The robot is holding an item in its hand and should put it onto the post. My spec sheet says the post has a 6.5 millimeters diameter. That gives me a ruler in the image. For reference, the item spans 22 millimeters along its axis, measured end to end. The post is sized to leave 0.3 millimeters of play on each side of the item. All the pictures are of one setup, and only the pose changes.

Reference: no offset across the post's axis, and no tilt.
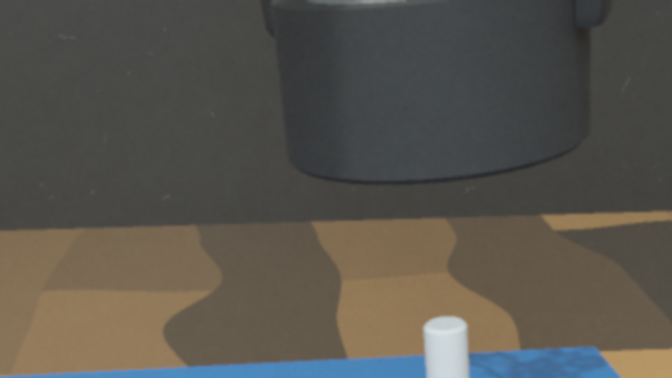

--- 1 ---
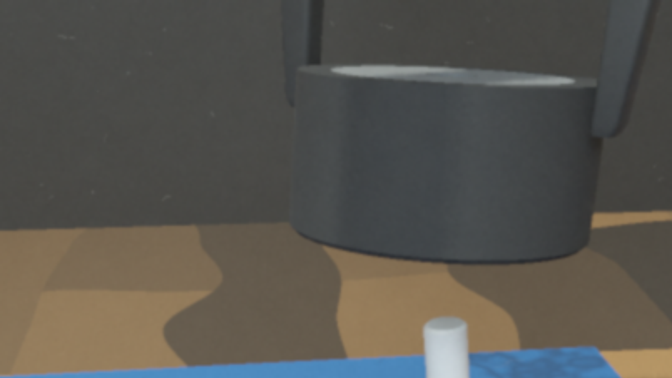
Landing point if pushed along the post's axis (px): (441, 334)
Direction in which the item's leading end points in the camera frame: [-0.04, 0.94, 0.34]

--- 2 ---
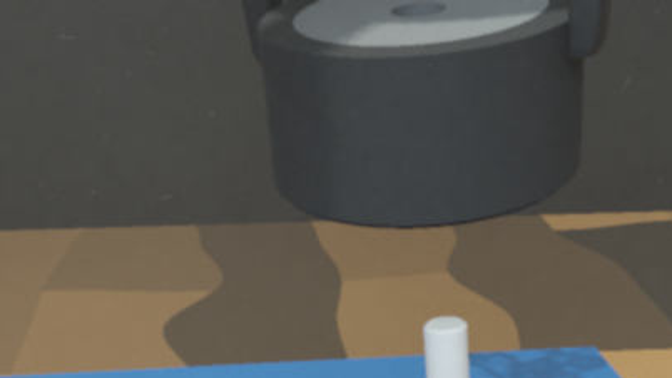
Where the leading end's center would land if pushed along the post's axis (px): (433, 333)
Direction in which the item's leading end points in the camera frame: [0.11, 0.84, 0.53]

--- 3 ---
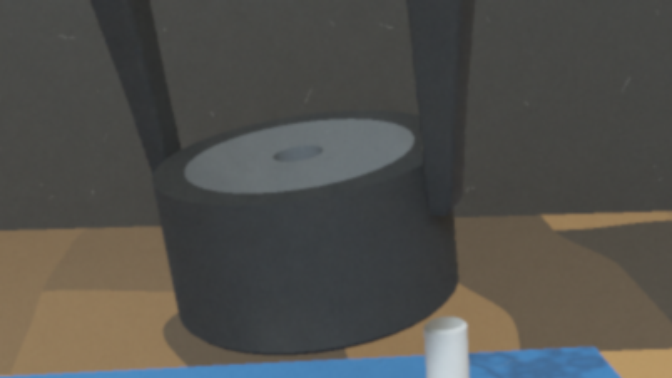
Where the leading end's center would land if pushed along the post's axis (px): (321, 336)
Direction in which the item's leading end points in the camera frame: [0.16, 0.87, 0.47]

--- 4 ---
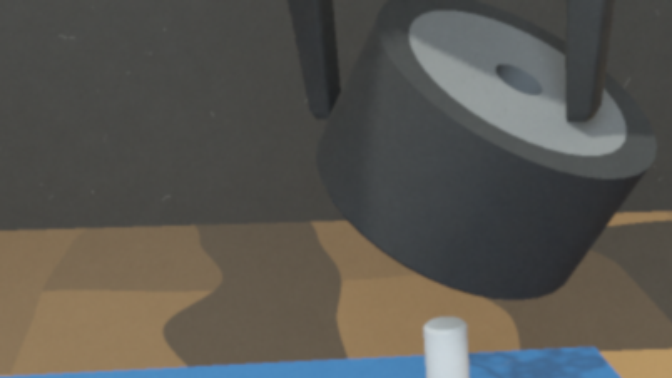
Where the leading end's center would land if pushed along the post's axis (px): (450, 314)
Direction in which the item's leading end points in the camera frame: [-0.34, 0.66, 0.67]

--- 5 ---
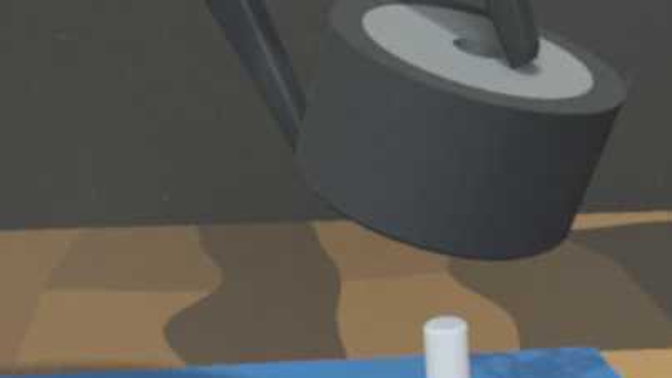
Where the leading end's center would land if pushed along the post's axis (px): (437, 310)
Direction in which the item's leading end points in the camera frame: [-0.20, 0.79, 0.58]

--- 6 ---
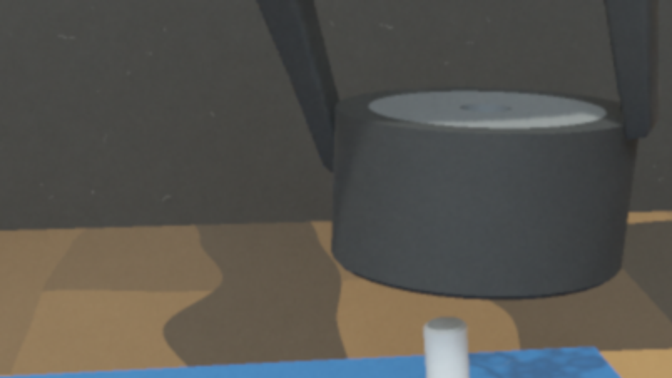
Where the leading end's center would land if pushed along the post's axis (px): (475, 318)
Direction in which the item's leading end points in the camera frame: [0.00, 0.92, 0.40]

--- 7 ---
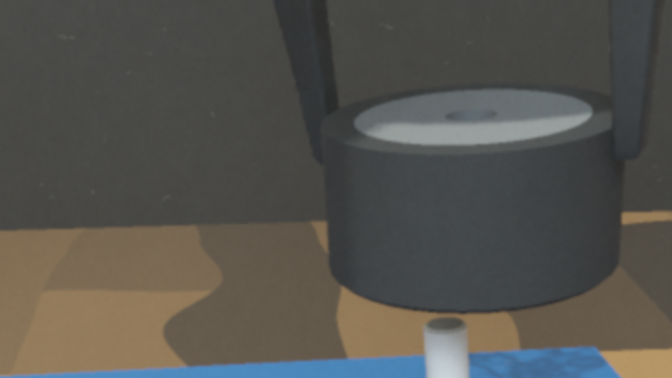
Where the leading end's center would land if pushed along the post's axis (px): (473, 318)
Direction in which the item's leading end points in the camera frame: [0.09, 0.89, 0.45]
